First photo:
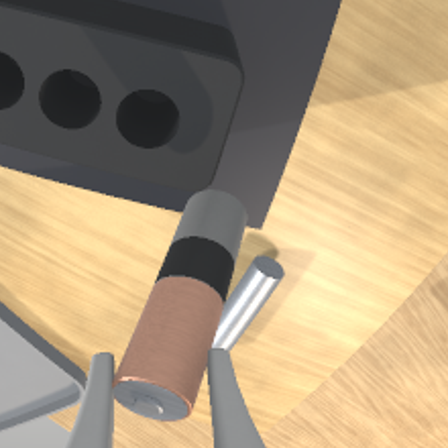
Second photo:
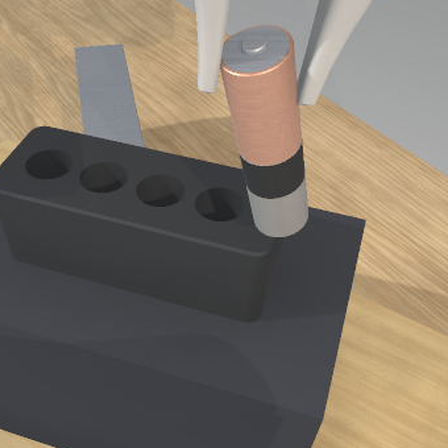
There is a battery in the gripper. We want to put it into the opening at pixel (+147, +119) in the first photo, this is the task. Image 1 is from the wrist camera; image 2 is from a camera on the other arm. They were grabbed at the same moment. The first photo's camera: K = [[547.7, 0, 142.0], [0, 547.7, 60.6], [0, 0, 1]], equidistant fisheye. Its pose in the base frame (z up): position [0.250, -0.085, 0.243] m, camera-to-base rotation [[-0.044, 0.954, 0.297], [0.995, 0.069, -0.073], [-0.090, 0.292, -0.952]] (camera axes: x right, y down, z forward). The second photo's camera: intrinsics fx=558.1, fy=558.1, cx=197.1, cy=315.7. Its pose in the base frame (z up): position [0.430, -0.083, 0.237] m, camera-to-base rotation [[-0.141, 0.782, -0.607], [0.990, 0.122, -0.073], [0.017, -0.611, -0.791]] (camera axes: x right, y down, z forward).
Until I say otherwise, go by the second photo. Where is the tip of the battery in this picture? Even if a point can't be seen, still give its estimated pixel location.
(281, 216)
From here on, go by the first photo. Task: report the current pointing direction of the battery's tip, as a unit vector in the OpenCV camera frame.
[0.31, -0.43, 0.85]
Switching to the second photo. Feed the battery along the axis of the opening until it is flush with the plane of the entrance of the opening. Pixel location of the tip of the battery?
(275, 249)
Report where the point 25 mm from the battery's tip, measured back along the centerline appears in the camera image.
(270, 146)
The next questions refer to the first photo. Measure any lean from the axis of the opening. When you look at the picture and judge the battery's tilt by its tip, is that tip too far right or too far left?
The tip is too far right.
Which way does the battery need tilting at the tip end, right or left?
Left
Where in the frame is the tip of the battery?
(216, 212)
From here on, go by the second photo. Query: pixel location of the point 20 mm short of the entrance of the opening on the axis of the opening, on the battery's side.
(223, 147)
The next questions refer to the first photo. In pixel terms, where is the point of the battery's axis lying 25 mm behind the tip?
(189, 295)
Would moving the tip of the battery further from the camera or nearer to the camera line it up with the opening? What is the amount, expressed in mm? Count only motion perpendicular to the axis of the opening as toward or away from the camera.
17.0 mm nearer
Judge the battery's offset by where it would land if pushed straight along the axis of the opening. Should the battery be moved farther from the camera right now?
No
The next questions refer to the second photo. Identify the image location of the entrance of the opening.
(219, 204)
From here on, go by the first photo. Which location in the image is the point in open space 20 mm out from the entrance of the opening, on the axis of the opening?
(139, 158)
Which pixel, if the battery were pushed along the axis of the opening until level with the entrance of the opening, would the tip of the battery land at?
(215, 185)
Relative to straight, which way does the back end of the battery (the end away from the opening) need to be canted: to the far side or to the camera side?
Camera side
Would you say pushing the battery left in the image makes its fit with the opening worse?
No
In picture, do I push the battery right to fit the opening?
No
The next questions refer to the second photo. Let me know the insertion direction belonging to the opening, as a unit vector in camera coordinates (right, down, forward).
[-0.02, 0.61, 0.79]
